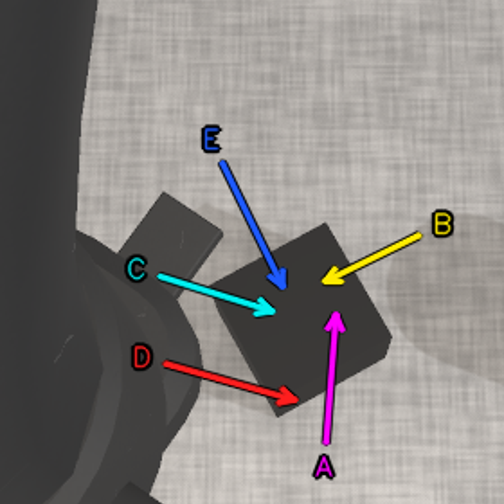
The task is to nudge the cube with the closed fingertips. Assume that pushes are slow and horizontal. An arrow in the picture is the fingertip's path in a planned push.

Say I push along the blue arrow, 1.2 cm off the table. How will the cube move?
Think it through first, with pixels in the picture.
The push goes from (222, 163) to (282, 286).
In the picture, it goes mostly down.
The center of mass is at (300, 323). Projected to the push's height, it's at (301, 328).
The push's line passes through the center of mass.
Pushing down, through the center of mass, slides it with almost no turn.
Answer: It slides along with almost no turn.
